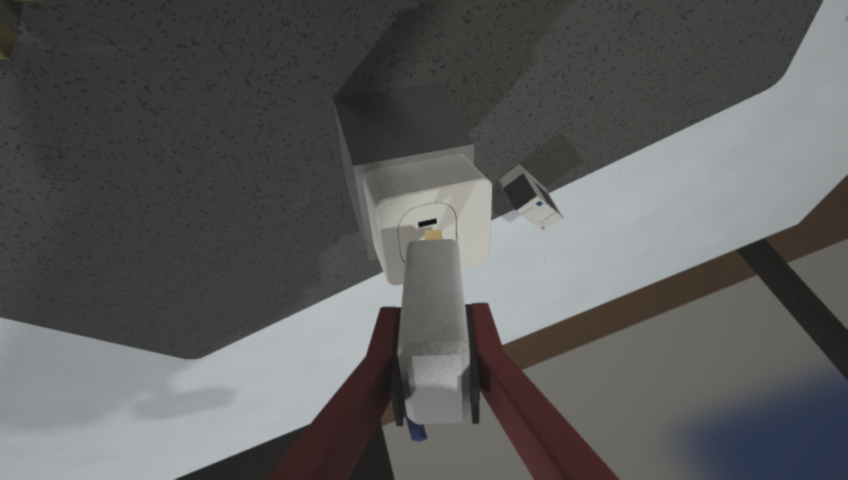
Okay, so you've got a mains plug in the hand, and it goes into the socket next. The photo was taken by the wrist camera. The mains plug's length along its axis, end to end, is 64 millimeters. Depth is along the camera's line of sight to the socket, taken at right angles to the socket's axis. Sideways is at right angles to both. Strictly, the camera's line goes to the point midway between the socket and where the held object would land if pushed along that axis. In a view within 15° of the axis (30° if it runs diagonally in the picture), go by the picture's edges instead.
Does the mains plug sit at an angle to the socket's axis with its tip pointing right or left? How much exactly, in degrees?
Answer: Right, 16°

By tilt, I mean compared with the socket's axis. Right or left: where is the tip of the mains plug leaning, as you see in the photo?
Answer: right

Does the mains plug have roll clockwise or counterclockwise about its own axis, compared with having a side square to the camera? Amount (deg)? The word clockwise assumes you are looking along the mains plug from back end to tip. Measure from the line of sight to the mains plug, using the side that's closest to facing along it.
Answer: Counterclockwise, 2°

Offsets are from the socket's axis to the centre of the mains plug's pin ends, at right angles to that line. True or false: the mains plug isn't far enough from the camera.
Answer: False

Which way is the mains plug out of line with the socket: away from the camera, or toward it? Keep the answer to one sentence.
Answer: It is out of line away from the camera.

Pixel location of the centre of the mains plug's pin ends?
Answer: x=434, y=245

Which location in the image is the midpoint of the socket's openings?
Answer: x=428, y=236

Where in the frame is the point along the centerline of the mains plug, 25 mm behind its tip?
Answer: x=434, y=288

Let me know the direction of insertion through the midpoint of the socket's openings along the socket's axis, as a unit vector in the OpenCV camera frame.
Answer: [-0.31, -0.54, 0.78]

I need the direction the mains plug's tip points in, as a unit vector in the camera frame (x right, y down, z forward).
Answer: [0.00, -0.57, 0.82]

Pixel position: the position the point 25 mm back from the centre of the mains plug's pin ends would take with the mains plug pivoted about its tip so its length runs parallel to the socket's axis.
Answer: x=458, y=286

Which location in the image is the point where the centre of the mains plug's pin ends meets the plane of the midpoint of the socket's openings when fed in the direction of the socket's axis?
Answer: x=430, y=237
